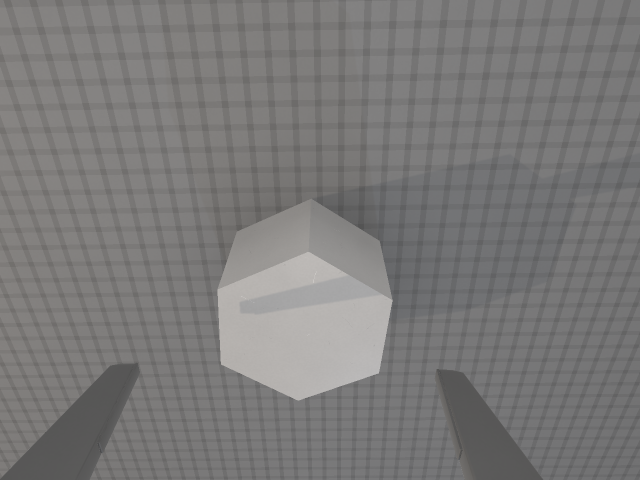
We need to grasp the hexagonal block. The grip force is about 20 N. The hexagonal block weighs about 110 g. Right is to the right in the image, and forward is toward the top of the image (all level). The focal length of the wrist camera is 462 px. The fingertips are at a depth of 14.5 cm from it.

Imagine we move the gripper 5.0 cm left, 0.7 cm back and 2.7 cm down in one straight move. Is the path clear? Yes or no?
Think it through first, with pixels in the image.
Path of the gripper's tip: [287, 370] to [159, 329]
Height above the table: 6.0 cm to 3.3 cm
After 4.1 cm, a finger hits the hexagonal block at [322, 338].
Answer: No

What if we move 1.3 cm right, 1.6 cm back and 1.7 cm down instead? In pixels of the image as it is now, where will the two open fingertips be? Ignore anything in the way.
[198, 364] and [454, 369]

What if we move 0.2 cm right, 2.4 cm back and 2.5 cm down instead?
[179, 366] and [420, 371]

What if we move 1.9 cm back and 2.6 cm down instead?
[171, 354] and [415, 359]
